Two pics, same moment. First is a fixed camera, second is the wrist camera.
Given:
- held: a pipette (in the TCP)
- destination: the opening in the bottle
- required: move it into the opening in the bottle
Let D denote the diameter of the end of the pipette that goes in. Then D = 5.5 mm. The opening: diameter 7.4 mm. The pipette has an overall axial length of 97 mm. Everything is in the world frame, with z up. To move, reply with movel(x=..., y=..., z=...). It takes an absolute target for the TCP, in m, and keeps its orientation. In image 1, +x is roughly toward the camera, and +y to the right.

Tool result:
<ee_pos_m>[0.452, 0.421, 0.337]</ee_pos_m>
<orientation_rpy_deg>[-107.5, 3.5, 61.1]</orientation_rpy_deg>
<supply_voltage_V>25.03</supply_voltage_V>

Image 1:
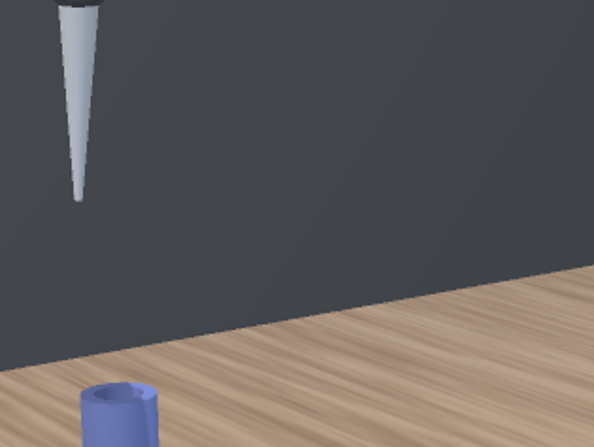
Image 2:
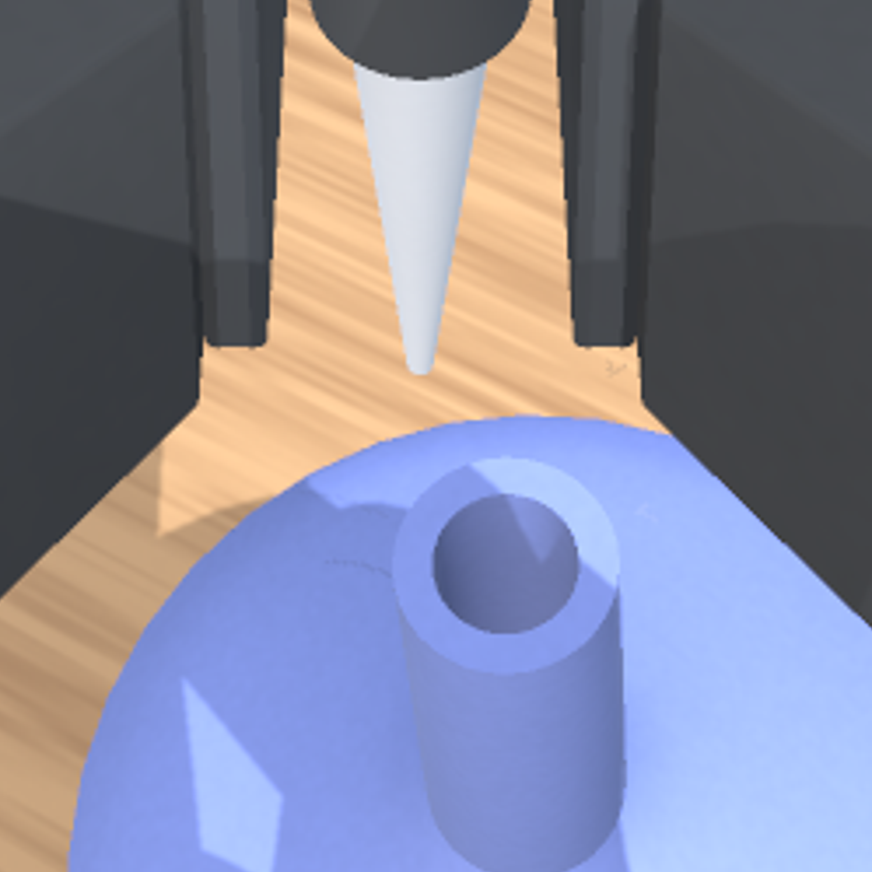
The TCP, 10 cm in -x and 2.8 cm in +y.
movel(x=0.352, y=0.449, z=0.337)
